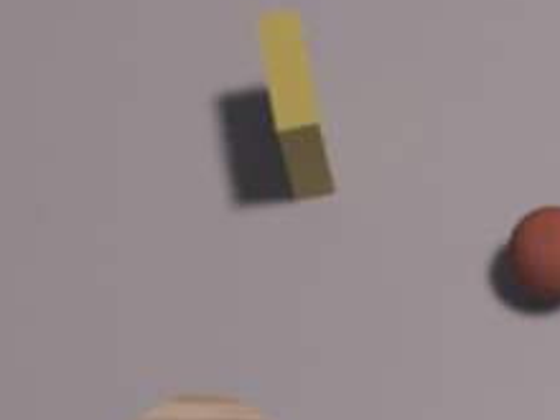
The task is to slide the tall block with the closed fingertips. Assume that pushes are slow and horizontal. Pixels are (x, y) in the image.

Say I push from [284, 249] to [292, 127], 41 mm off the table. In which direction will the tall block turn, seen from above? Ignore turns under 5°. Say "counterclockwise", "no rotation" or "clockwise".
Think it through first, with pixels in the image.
In the image, it goes mostly up.
The center of mass is at [296, 106]. Projected to the push's height, it's at [294, 97].
The push's line passes through the center of mass.
Pushing up, through the center of mass, slides it with almost no turn.
Answer: no rotation
